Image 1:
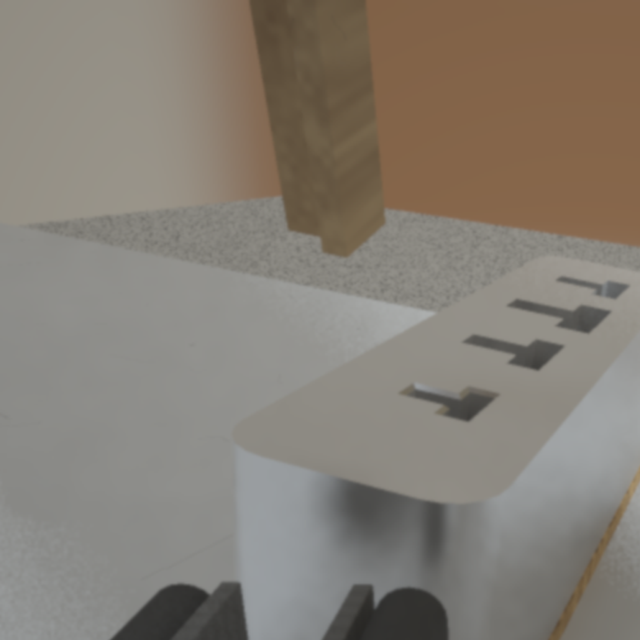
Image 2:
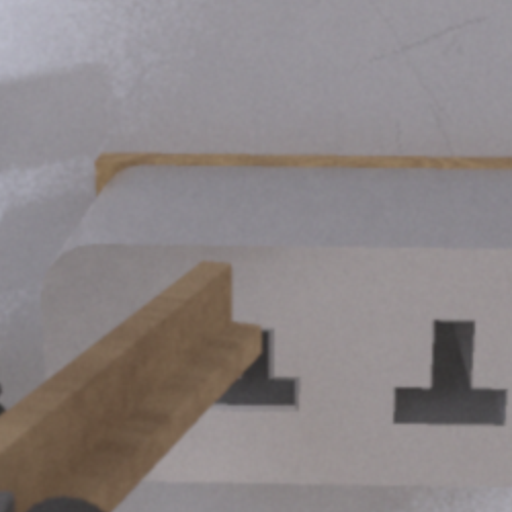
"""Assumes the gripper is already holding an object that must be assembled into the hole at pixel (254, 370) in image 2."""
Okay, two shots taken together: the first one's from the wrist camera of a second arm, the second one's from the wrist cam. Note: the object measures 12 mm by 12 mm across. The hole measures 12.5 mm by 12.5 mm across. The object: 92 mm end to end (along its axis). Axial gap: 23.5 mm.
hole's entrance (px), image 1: [445, 397]
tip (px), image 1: [330, 232]
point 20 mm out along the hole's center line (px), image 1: [455, 276]
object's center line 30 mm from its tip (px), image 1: [301, 18]
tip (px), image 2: [218, 305]
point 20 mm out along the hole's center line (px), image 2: [247, 425]
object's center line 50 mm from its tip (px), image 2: [26, 473]
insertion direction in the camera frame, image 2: [0.02, -0.32, 0.95]
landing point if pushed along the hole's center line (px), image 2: [230, 252]
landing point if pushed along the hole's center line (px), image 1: [327, 378]
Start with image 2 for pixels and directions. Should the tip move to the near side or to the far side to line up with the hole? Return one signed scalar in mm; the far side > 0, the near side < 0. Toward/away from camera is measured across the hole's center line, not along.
18.2
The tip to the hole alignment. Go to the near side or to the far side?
far side
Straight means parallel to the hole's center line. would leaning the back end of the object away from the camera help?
no
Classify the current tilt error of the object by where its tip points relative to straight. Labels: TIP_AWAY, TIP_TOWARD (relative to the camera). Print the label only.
TIP_TOWARD
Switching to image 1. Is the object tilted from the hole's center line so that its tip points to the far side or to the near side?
far side
